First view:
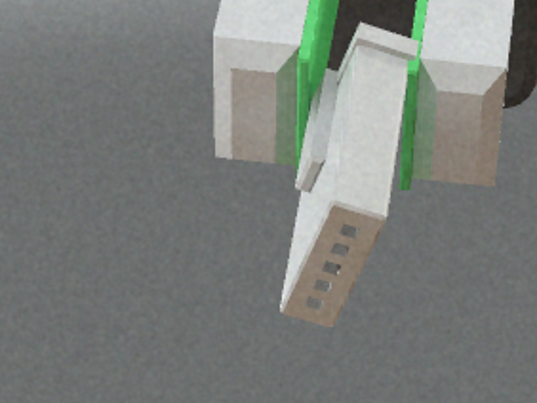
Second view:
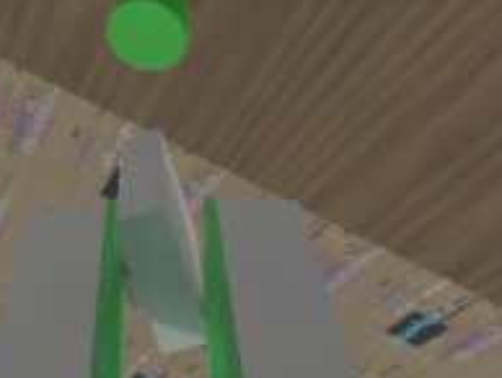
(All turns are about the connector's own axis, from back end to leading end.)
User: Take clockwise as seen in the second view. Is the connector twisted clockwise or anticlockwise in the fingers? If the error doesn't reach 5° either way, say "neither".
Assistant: anticlockwise
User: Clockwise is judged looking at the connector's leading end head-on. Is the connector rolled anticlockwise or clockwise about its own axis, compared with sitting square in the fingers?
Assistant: clockwise
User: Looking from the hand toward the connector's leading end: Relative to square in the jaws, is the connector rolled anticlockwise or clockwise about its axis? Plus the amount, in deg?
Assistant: anticlockwise, 16°
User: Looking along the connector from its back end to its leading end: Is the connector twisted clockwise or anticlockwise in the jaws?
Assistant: anticlockwise
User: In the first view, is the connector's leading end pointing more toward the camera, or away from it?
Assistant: toward
